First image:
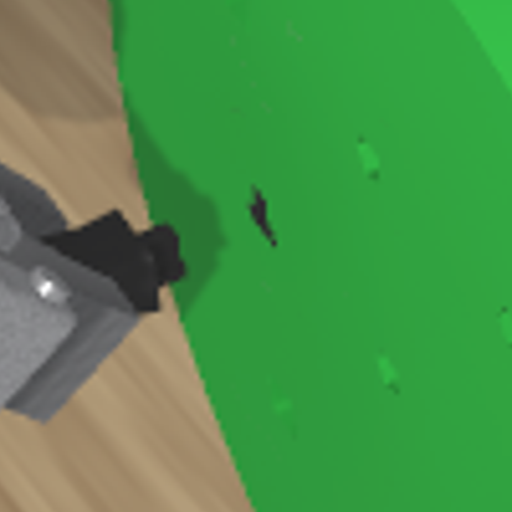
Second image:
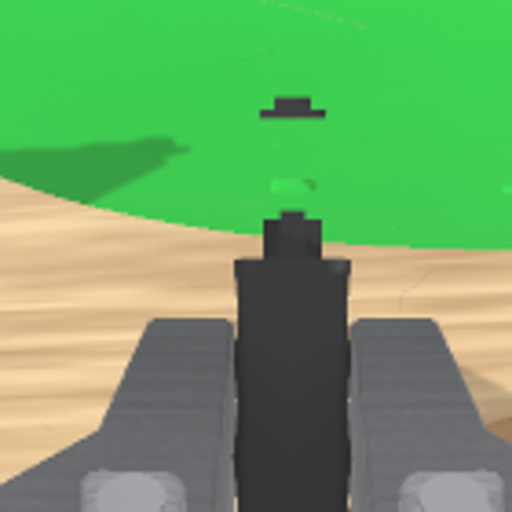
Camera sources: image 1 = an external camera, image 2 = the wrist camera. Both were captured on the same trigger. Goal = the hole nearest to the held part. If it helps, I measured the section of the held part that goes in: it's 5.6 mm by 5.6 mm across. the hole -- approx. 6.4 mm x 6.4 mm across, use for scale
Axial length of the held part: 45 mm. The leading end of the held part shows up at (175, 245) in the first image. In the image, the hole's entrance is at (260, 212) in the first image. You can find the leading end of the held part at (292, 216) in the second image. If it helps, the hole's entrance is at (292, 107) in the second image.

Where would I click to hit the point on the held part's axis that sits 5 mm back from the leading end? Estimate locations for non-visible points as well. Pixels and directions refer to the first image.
(135, 260)
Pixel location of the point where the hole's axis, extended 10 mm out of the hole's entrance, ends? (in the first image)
(182, 242)
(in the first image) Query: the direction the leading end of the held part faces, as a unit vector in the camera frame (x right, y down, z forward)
[0.81, -0.36, 0.46]
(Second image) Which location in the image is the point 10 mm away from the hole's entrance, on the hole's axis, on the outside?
(292, 207)
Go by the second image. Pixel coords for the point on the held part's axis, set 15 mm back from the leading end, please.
(292, 375)
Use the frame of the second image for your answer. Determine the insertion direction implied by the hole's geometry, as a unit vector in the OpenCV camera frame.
[0.00, -1.00, 0.08]
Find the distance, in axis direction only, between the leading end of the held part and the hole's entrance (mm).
11
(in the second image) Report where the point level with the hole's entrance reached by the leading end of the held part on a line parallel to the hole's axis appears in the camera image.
(292, 107)
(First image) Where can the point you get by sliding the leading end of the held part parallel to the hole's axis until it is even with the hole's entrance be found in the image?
(260, 211)
